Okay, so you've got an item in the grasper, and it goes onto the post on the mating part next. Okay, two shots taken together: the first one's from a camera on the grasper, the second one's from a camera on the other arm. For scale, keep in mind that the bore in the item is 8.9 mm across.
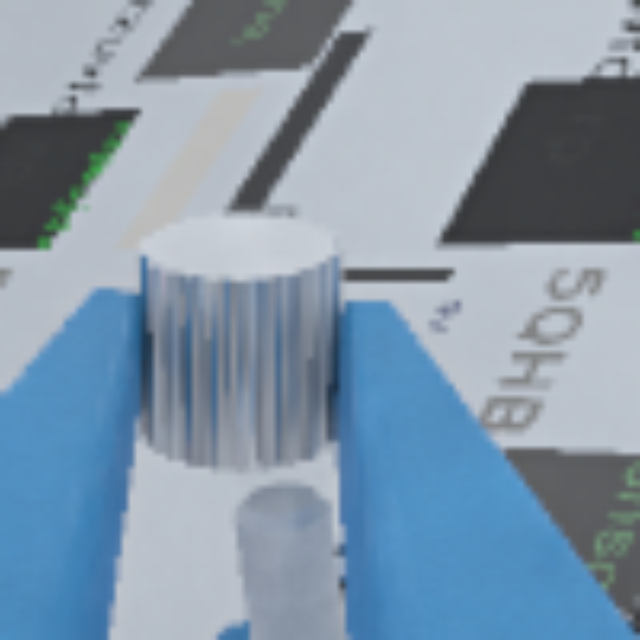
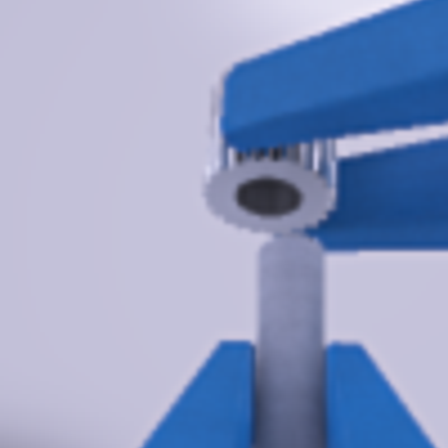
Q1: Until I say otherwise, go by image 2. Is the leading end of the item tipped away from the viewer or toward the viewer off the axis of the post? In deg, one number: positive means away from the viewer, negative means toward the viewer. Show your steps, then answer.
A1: Leading end at x=268, y=197
10 mm back along its center line: x=273, y=137
If it were straight, that would be at x=270, y=132
The difference has a component of 4.0 px away from the viewer
At about 3.98 px/mm, that's 4.0 / 3.98 = 1.0 mm
Its rear end leans asin(1.0 / 10) = 6° that way, so its leading end points toward the viewer
So: -6

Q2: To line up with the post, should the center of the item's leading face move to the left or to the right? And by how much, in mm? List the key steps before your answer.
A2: Leading end at x=268, y=197, post at x=291, y=244
Gap along the axis ≈ 5.8 mm
Pushed straight on, it lands at x=267, y=236
Its miss has a component of 24.2 px to the left
Scale that way ≈ 7.74 px/mm
Offset = 24.2 / 7.74 = 3.1 mm
So: right, 3.1 mm

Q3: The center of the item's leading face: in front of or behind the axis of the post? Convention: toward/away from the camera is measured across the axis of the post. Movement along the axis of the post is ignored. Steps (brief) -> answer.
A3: Image 2: leading end at x=268, y=197, post at x=291, y=244
Image 1: leading end at x=240, y=430, post at x=280, y=498
Let g be the gap along the axis, d the offset away from image 2's camera, and s the offset to the right in image 2
s ≈ -3.1 mm
In image 2 it looks 6.1 mm out along the axis: 0.88 g - 0.47 d = 6.1
In image 1 it looks -2.8 mm across the axis (right is positive): 0.96 d + 0.28 s = -2.8
Solving: g = 5.9 mm, d = -2.0 mm
So: in front
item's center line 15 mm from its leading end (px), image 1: x=238, y=269
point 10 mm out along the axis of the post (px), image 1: x=267, y=393
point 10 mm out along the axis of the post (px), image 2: x=292, y=178
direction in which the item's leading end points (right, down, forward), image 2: [-0.03, 0.82, -0.57]
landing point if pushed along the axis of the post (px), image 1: x=248, y=490

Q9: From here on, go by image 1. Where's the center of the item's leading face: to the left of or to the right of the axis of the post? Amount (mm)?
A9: left, 2.7 mm
